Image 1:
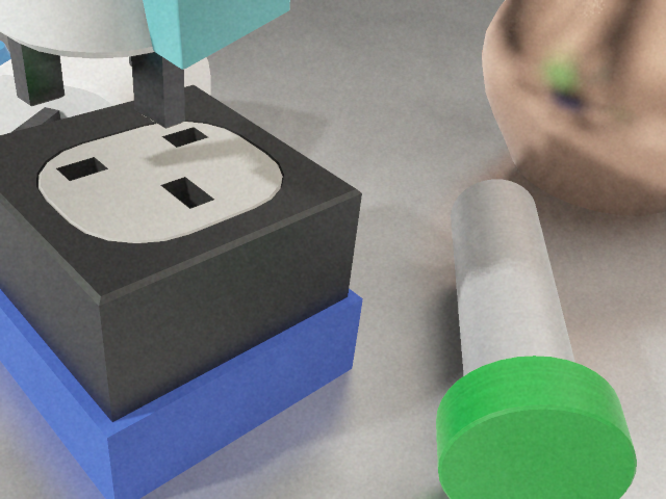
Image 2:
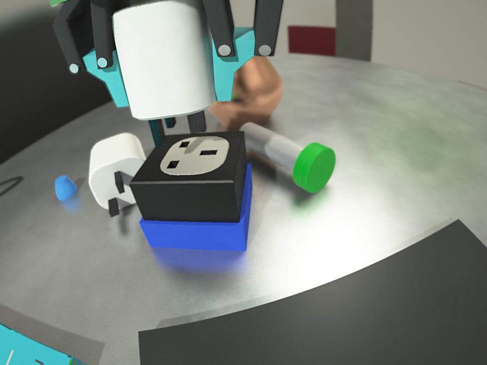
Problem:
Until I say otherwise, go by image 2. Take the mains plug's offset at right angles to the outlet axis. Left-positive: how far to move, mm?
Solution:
-3.4 mm
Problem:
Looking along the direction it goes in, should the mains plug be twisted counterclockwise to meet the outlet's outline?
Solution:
No.
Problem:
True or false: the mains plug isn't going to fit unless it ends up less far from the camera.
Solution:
False
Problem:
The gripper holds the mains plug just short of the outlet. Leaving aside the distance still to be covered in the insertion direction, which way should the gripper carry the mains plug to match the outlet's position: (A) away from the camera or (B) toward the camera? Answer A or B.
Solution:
A
